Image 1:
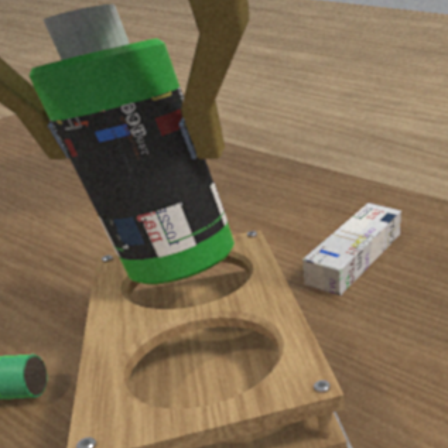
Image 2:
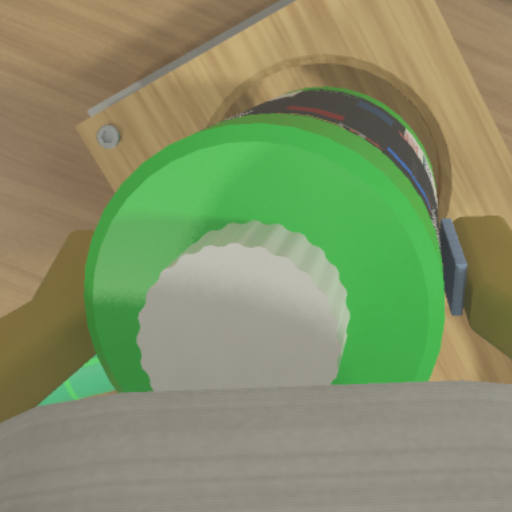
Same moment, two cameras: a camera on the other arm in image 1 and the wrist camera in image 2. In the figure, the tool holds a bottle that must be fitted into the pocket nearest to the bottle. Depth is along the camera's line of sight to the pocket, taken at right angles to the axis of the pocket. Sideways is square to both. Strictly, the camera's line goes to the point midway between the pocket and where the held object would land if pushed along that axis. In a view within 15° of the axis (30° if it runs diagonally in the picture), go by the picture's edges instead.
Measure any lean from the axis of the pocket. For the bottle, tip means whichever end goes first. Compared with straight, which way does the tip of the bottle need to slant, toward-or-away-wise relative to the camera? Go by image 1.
Away from the camera
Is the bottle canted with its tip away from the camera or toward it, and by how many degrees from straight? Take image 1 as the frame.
Tip toward the camera, 5°
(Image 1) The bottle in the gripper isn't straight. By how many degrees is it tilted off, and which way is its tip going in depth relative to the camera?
5°, tip toward the camera
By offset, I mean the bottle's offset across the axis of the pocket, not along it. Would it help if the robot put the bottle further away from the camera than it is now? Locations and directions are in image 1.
Yes
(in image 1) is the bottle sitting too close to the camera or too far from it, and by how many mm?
too close to the camera, 1 mm
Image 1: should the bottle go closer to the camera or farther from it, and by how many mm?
farther from the camera, 1 mm
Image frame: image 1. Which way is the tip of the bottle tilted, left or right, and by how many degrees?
Right, 8 degrees
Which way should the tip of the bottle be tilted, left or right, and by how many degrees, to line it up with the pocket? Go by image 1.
Left, 8 degrees
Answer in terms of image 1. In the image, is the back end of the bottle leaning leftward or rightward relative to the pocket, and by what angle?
Leftward, 8°
